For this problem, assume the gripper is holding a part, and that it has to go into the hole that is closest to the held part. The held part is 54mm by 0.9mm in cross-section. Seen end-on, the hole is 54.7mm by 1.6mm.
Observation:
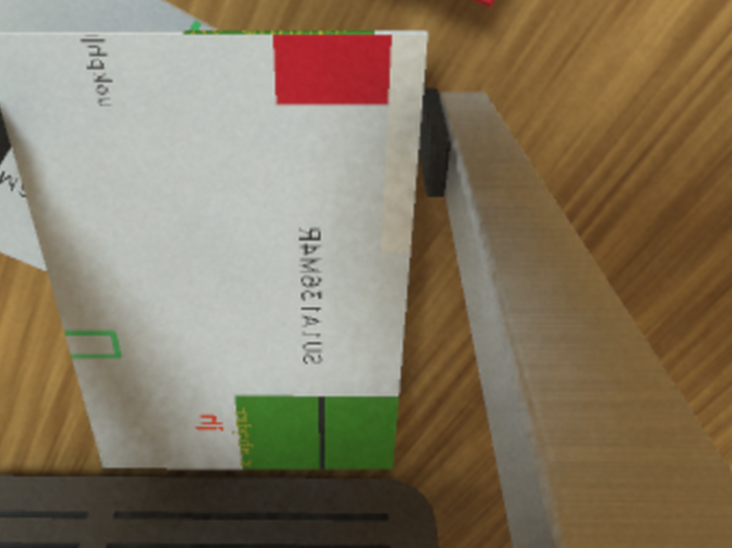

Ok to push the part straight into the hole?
Yes. It's lined up and straight, so guide it straight in.
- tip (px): (248, 467)
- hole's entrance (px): (251, 516)
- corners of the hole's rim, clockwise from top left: (118, 511), (385, 513), (385, 520), (116, 518)
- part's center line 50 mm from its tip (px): (226, 261)
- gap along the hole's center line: 15.7 mm
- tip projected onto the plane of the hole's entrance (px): (252, 515)
